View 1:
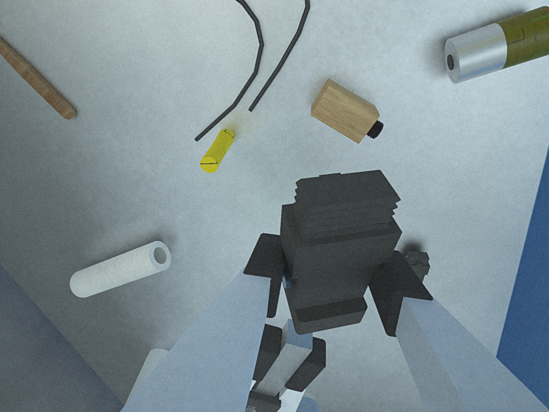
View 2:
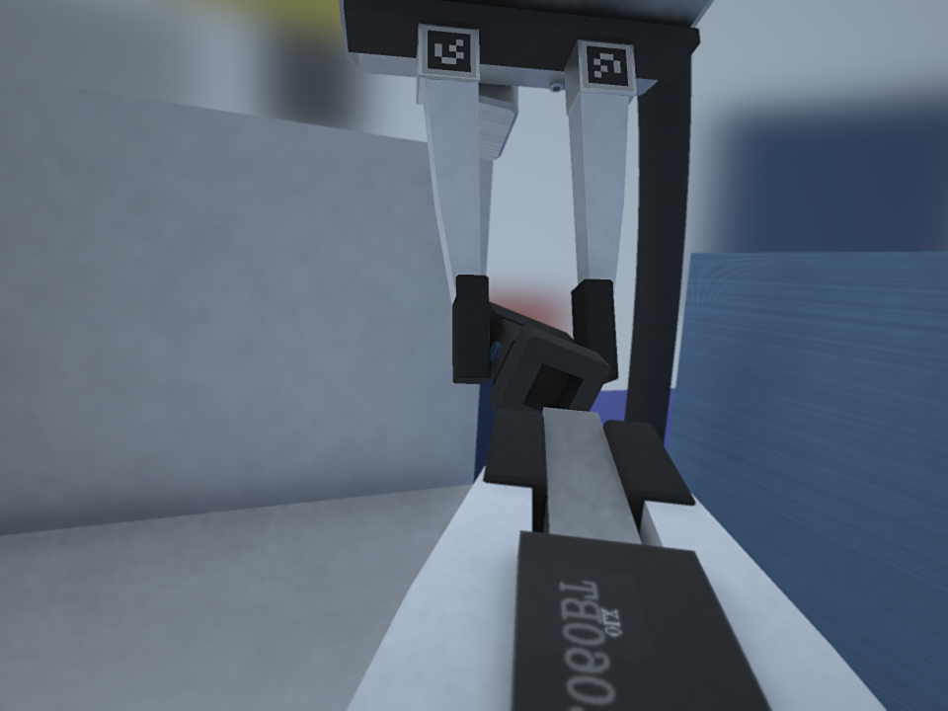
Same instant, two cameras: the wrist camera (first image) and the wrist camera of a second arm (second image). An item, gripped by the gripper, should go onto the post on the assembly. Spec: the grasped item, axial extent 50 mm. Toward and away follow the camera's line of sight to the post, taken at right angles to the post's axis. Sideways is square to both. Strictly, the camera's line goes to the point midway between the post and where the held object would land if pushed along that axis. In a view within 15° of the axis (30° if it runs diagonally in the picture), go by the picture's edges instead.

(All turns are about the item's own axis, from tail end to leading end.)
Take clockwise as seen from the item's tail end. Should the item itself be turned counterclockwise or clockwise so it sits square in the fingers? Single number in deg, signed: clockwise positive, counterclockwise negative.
+20
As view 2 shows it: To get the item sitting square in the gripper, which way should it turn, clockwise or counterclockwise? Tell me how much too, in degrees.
Counterclockwise, 20°
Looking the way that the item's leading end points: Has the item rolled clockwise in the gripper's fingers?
No
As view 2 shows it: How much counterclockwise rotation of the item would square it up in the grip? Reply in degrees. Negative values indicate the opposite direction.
+20
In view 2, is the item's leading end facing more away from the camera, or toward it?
Toward
